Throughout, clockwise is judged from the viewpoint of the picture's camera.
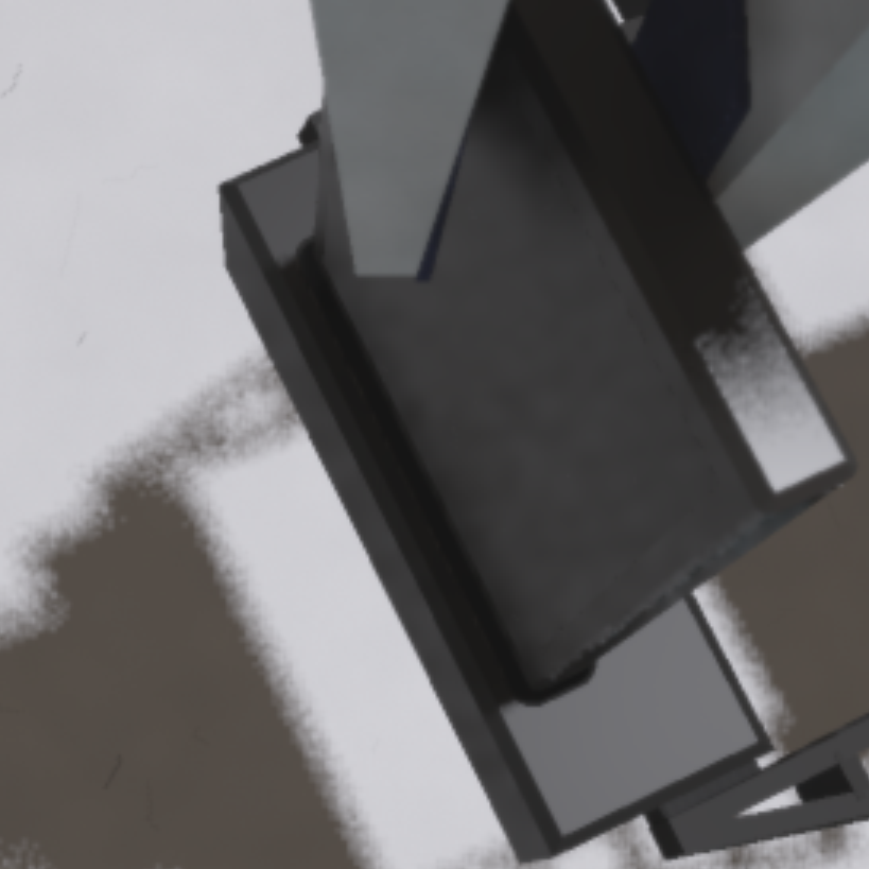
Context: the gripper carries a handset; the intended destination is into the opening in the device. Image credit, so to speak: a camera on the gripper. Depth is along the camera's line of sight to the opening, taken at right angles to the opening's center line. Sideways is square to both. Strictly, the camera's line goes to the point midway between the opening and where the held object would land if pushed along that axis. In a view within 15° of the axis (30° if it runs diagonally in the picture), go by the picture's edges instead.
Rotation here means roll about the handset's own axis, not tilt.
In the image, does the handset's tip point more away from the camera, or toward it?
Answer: away

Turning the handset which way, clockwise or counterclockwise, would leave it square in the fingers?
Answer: clockwise

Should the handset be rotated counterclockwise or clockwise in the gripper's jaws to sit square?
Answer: clockwise
